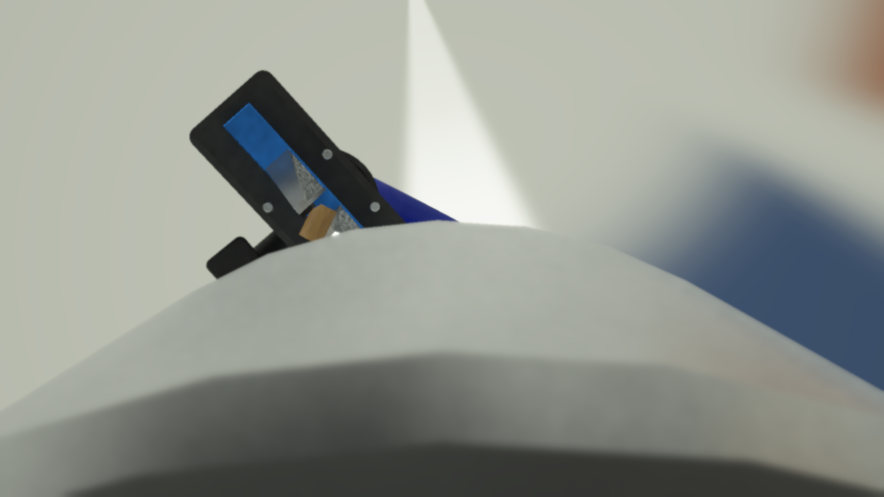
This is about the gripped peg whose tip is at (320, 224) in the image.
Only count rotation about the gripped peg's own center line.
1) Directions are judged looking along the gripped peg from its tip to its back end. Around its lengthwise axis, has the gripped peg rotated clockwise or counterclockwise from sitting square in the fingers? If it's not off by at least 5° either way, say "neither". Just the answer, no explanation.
counterclockwise
